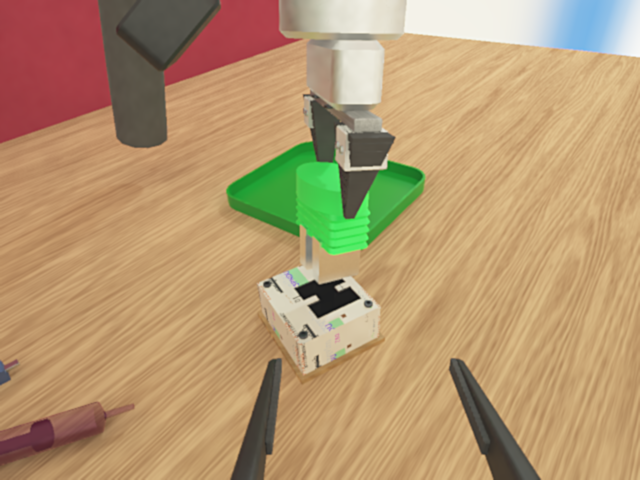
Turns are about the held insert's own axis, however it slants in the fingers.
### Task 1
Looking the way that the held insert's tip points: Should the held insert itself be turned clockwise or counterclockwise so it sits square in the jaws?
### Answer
clockwise
